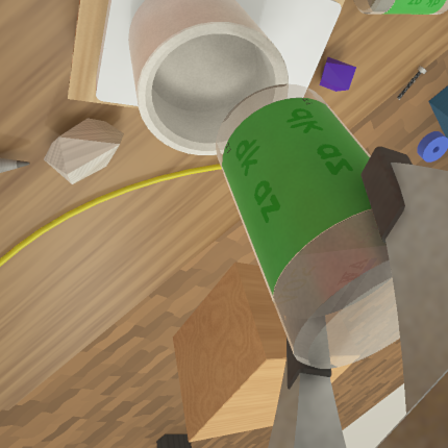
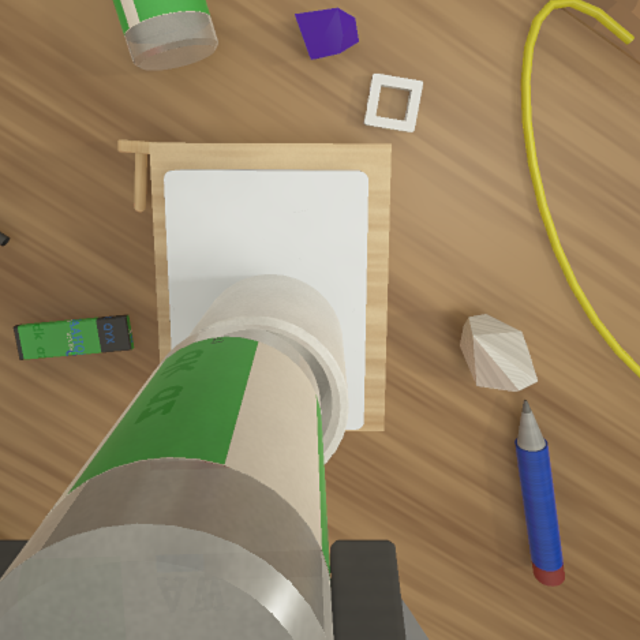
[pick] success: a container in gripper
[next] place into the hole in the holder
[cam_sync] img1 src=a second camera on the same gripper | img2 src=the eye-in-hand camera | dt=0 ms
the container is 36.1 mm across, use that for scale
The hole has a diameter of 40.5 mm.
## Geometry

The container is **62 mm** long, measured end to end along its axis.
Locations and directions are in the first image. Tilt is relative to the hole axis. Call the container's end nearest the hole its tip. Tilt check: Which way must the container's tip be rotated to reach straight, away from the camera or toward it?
The tip must be rotated 2° away from the camera.
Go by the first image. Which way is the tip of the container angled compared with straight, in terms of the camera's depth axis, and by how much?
Toward the camera, 2°
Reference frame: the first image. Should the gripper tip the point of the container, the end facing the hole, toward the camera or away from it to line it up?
Away from it
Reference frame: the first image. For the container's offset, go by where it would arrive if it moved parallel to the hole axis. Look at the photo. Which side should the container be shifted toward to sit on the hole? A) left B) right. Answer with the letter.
A
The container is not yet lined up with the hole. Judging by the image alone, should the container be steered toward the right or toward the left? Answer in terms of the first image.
Toward the left
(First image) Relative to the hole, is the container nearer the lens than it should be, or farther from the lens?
Farther
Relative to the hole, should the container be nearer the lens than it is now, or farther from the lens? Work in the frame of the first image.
Nearer
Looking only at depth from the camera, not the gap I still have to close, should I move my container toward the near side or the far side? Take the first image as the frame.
Toward the near side.
